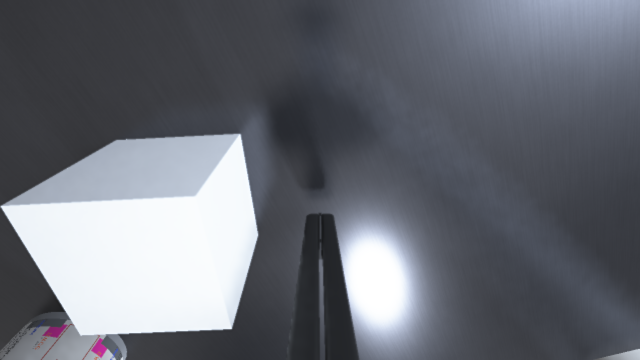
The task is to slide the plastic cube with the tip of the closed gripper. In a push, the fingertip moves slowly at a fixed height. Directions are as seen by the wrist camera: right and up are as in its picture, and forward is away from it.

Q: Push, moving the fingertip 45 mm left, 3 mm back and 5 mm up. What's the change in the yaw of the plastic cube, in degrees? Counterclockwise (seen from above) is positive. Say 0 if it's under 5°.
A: 0
